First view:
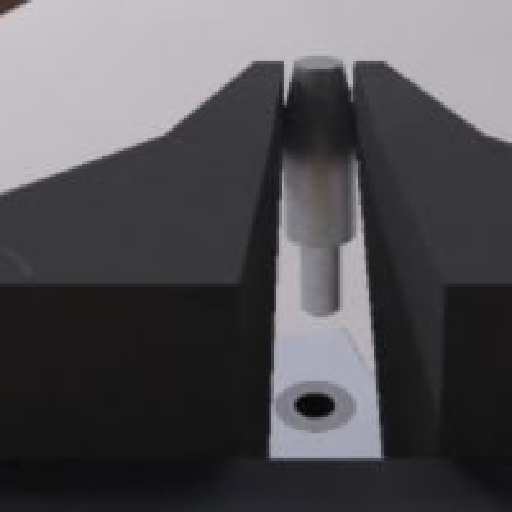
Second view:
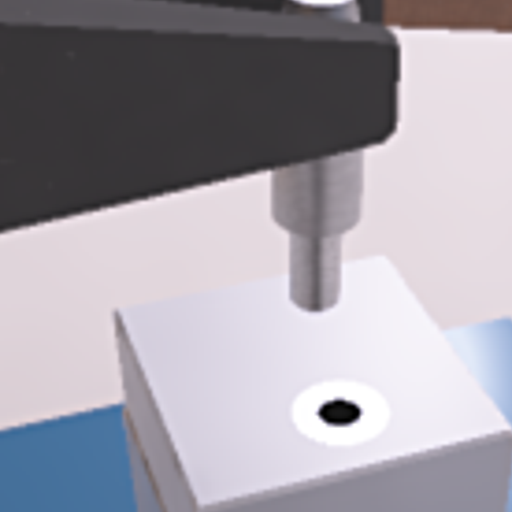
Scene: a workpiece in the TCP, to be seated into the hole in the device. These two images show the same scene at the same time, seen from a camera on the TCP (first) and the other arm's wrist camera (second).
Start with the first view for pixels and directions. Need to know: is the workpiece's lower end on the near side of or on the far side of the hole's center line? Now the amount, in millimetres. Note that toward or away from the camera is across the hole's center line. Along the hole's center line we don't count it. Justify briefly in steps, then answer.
The first view: leading end at (321,310), hole at (315,405)
The second view: leading end at (314,303), hole at (340,412)
Let g be the gap along the axis, d the offset away from the first view's camera, and s the offset to the right in the first view
s ≈ 0.8 mm
In the first view it looks 11.6 mm out along the axis: 0.81 g + 0.58 d = 11.6
In the second view it looks -2.9 mm across the axis (right is positive): 1.0 d + 0.08 s = -2.9
Solving: g = 16.4 mm, d = -3.0 mm
Answer: 3.0 mm to the near side
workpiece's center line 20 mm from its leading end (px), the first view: (319,166)
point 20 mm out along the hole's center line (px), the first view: (315,273)
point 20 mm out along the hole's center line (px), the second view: (341,269)
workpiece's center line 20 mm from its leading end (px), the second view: (318,131)
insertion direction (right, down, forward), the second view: [-0.01, 0.74, 0.68]
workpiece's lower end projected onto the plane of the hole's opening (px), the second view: (315,418)
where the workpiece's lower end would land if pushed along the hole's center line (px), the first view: (320,419)
